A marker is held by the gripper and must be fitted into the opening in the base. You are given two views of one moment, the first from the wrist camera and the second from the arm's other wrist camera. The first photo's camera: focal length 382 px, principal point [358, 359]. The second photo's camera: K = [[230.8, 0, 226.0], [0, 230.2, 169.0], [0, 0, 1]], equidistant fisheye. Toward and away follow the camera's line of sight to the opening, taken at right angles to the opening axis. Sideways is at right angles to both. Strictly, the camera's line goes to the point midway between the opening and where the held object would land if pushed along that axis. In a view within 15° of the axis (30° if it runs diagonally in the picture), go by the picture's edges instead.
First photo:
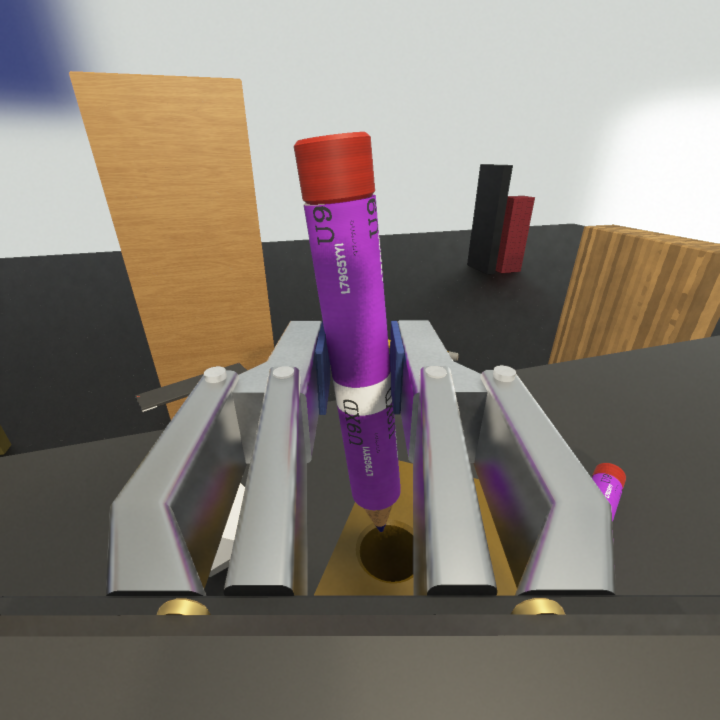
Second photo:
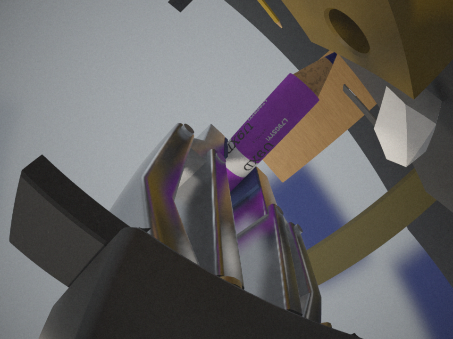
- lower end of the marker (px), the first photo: [381, 530]
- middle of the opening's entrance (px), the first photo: [390, 548]
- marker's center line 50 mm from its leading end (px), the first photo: [368, 430]
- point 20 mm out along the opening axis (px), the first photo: [392, 515]
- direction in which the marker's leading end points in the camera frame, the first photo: [0.11, 0.88, 0.46]
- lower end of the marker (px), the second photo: [335, 53]
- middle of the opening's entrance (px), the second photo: [346, 33]
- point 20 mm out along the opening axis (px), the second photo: [316, 58]
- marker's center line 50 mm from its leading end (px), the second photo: [264, 130]
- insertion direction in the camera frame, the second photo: [0.71, -0.62, -0.34]
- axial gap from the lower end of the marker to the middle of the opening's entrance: 11 mm
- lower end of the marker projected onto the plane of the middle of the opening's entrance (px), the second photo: [350, 40]
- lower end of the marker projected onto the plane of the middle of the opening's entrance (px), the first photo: [380, 547]

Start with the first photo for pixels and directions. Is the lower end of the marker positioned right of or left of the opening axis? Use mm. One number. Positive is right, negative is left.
-4

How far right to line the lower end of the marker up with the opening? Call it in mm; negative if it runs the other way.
4

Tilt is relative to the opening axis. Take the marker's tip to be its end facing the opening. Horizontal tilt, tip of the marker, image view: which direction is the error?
Right

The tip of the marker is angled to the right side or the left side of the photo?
It is angled to the right side.
